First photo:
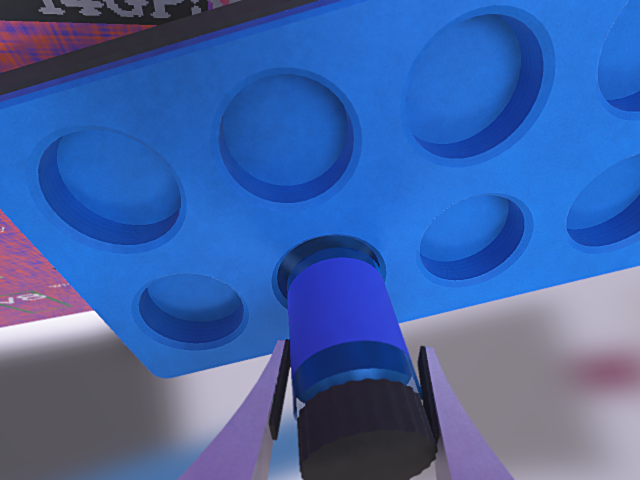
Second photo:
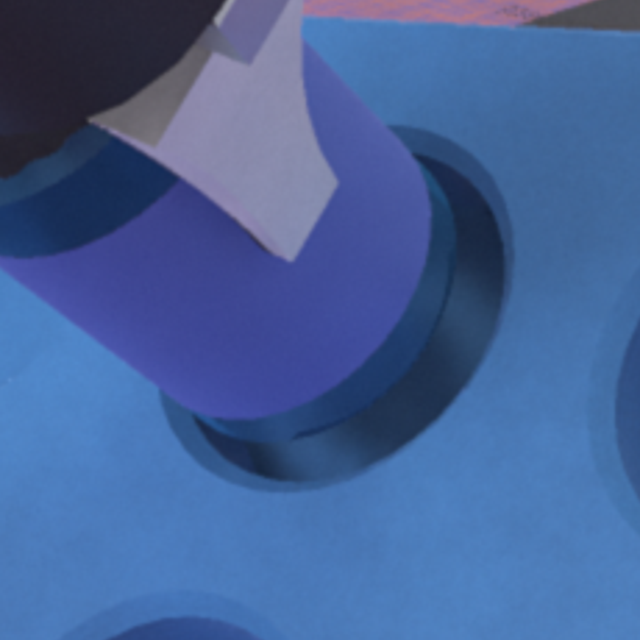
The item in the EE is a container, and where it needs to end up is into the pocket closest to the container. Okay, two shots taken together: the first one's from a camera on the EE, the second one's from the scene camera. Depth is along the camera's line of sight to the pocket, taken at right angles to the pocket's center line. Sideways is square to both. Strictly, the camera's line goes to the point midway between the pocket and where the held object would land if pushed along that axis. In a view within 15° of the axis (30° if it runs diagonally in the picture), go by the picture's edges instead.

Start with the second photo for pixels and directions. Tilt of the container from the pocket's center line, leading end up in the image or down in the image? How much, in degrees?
0°
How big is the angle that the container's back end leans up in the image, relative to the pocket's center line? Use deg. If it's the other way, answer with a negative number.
0
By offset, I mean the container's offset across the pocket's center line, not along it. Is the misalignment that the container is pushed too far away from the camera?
Yes
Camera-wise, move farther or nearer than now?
Nearer
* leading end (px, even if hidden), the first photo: (333, 280)
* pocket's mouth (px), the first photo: (329, 280)
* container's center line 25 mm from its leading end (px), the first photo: (344, 335)
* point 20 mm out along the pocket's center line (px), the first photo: (337, 322)
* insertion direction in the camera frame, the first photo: [-0.10, -0.60, 0.79]
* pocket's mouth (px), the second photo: (329, 303)
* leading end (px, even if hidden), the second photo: (318, 298)
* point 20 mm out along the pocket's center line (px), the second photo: (223, 207)
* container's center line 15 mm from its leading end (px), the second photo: (239, 227)
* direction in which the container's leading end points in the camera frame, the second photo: [0.43, 0.41, 0.81]
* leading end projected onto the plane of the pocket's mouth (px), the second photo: (319, 299)
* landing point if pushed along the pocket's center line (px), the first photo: (333, 280)
